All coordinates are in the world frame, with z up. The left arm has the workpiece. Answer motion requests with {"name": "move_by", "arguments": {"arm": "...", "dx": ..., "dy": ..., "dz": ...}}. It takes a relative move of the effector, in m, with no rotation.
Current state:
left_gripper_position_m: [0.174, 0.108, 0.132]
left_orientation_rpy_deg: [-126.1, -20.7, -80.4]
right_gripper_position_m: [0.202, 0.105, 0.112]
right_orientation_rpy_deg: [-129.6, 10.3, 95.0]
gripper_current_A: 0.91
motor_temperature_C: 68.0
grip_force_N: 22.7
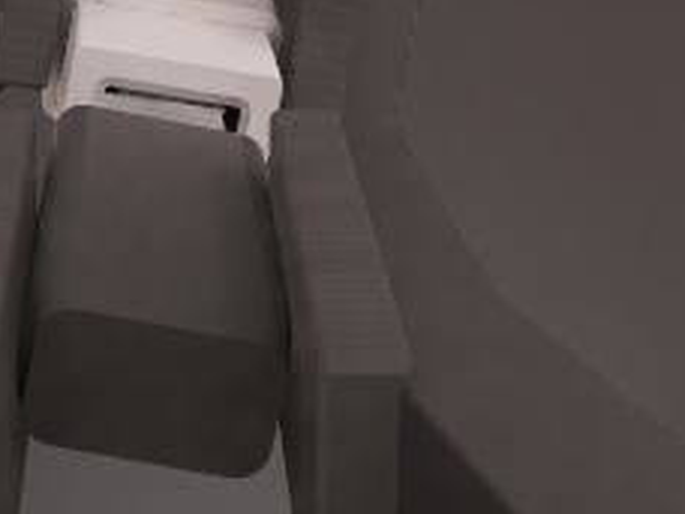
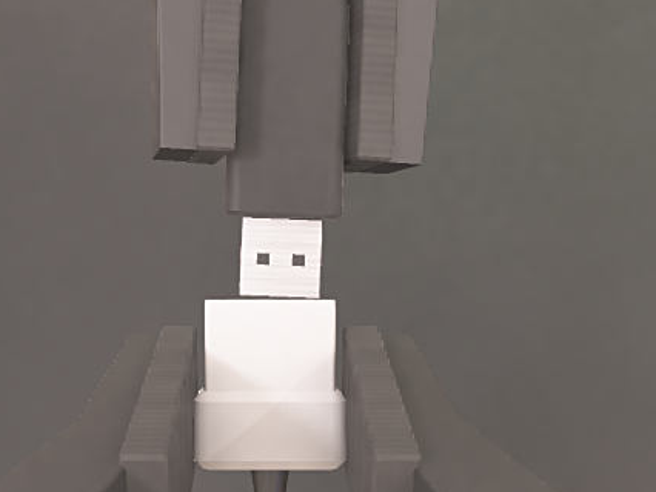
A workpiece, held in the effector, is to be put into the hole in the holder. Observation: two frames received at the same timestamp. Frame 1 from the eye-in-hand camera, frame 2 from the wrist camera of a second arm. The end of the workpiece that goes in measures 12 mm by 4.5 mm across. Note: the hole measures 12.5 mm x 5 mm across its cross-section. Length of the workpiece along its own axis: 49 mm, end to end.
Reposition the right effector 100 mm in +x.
{"name": "move_by", "arguments": {"arm": "right", "dx": 0.100, "dy": 0.000, "dz": 0.000}}
